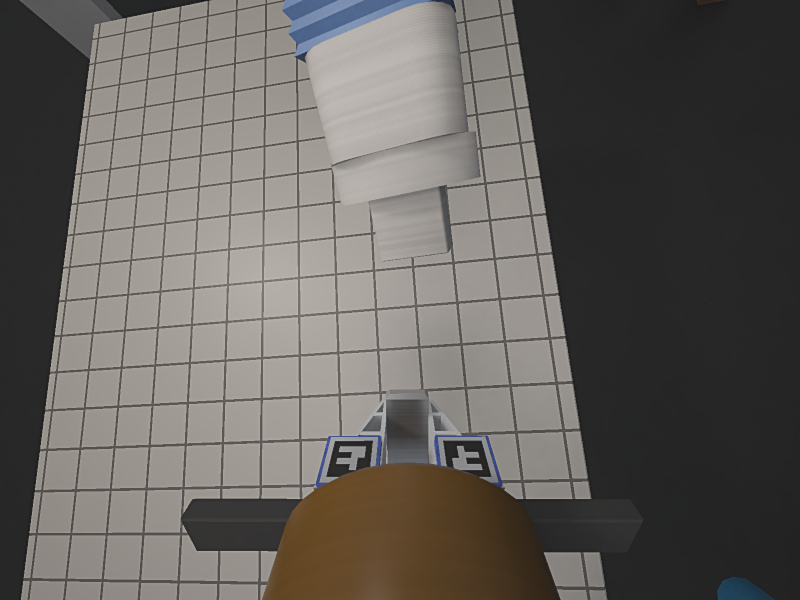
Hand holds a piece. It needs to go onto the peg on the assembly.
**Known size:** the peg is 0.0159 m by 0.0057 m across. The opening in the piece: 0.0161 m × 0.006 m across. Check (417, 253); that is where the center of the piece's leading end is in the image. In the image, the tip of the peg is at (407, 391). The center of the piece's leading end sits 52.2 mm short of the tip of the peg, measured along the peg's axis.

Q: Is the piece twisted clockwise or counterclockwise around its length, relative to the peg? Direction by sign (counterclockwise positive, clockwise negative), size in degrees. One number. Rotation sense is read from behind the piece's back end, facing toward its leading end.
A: -16
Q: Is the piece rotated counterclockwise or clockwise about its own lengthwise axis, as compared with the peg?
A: Clockwise
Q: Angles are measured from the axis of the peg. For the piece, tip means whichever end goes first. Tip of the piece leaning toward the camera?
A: No
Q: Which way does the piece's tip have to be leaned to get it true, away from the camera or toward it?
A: Toward
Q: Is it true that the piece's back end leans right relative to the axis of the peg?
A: No
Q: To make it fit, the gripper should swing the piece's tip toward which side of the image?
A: Left
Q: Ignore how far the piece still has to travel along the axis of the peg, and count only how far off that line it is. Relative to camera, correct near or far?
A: Far
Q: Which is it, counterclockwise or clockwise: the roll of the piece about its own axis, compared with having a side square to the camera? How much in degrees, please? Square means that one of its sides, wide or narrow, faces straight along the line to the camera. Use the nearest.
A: Clockwise, 15 deg
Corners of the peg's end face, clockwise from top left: (390, 389), (424, 389), (424, 393), (389, 393)
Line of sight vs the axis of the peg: 58 deg
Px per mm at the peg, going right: 2.7
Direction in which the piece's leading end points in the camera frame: [0.20, 0.92, 0.34]
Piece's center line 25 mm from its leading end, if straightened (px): (418, 167)
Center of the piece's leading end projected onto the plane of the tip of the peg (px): (417, 399)
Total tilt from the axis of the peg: 12 deg
